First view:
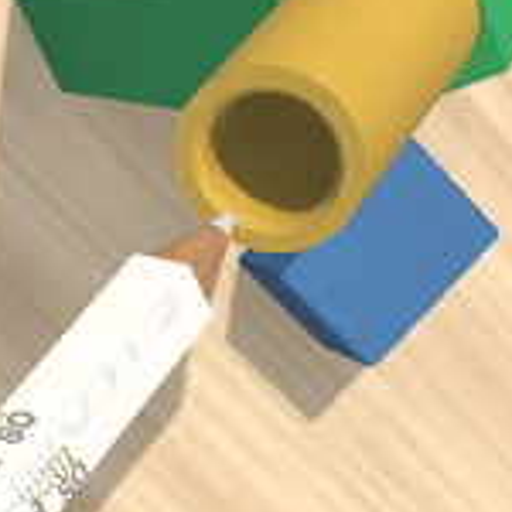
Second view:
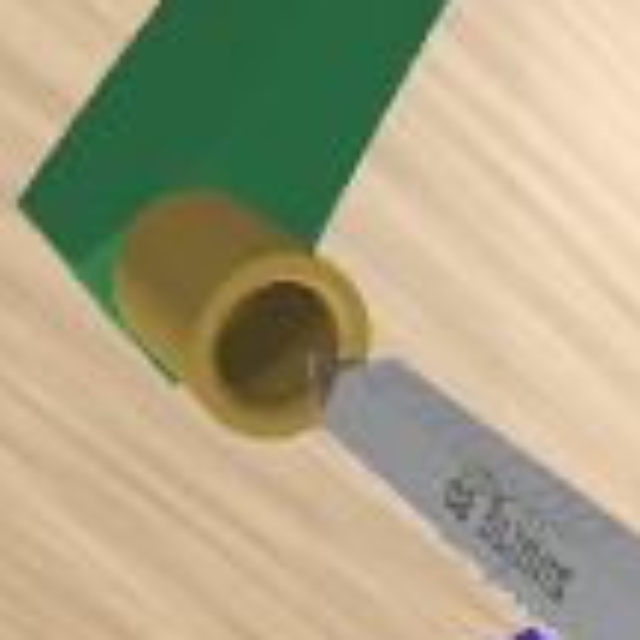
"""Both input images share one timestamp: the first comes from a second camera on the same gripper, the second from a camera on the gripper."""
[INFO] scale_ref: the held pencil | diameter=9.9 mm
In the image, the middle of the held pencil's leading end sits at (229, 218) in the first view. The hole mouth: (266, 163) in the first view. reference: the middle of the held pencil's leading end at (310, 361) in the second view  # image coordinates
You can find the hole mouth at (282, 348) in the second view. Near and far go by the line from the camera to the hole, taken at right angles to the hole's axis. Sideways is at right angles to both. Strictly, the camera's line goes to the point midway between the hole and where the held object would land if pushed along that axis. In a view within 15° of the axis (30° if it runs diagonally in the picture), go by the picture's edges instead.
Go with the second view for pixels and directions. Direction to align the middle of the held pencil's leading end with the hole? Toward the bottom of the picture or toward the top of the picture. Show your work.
Leading end at (310, 361), hole at (282, 348)
Gap along the axis ≈ 8.1 mm
Pushed straight in, it lands at (280, 336)
Its miss has a component of 11.6 px toward the top of the picture
Scale that way ≈ 9.78 px/mm
Offset = 11.6 / 9.78 = 1.2 mm
=> Down

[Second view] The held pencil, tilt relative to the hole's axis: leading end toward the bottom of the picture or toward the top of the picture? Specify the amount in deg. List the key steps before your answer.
Leading end at (310, 361)
50 mm back along its center line: (574, 573)
If it were straight, that would be at (573, 574)
The difference has a component of 0.4 px toward the top of the picture
At about 12.71 px/mm, that's 0.4 / 12.71 = 0.0 mm
Its back end leans asin(0.0 / 50) = 0° that way
=> 0 degrees
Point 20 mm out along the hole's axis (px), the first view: (172, 275)
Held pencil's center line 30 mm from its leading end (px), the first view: (75, 404)
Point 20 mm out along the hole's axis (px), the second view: (361, 413)
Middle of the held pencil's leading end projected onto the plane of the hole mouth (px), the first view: (265, 174)

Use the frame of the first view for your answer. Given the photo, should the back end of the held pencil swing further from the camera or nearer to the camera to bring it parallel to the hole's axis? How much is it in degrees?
0 degrees
